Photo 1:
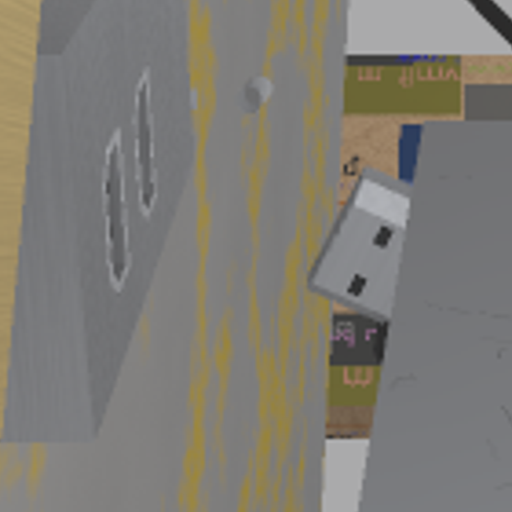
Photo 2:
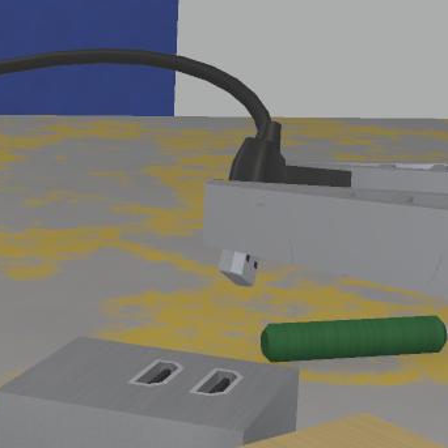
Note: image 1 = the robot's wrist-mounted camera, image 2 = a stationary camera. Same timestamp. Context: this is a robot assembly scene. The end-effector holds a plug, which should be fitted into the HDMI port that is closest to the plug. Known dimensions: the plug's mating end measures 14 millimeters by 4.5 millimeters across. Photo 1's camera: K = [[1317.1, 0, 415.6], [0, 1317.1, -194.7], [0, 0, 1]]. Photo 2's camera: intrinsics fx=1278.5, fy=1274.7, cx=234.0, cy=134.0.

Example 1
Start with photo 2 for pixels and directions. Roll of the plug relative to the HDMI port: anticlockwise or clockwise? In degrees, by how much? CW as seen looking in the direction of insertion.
1° clockwise
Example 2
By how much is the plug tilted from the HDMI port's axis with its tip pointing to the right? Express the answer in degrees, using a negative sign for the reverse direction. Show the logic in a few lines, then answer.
Tip at (237,279)
20 mm back along its center line: (257,188)
If it were straight, that would be at (241,185)
The difference has a component of 15.9 px to the right
At about 4.78 px/mm, that's 15.9 / 4.78 = 3.3 mm
Its rear end leans asin(3.3 / 20) = 9° that way, so its tip points to the left
Final answer: -9
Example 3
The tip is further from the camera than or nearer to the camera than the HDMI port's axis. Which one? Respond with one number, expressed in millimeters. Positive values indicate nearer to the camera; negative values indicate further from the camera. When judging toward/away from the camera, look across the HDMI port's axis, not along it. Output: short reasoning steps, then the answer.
Photo 2: tip at (237,279), HDMI port at (218,382)
Photo 1: tip at (333,231), HDMI port at (115,216)
Let g be the gap along the axis, d the offset away from photo 2's camera, and s the offset to the right in photo 2
s ≈ 2.8 mm
In photo 2 it looks 21.3 mm out along the axis: 0.94 g + 0.33 d = 21.3
In photo 1 it looks 1.4 mm across the axis (down is positive): 0.64 d + 0.76 s = 1.4
Solving: g = 23.1 mm, d = -1.1 mm
Final answer: 1.1
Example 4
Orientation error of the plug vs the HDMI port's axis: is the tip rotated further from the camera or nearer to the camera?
Nearer
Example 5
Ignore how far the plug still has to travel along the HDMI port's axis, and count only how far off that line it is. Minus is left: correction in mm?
-2.8 mm
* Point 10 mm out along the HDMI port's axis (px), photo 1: (211,216)
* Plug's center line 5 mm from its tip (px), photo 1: (378,251)
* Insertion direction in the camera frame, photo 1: [-1.00, 0.00, 0.02]
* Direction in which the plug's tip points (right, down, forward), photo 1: [-0.90, -0.43, -0.06]
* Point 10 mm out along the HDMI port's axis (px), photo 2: (221,337)
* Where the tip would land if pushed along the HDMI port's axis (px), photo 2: (232,385)
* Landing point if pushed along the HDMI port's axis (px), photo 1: (108,230)
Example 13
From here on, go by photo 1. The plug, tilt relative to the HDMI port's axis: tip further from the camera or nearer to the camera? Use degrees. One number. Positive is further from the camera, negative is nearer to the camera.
-13
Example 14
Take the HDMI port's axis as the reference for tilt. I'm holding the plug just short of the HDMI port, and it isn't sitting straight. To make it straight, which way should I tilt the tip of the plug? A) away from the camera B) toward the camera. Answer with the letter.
A
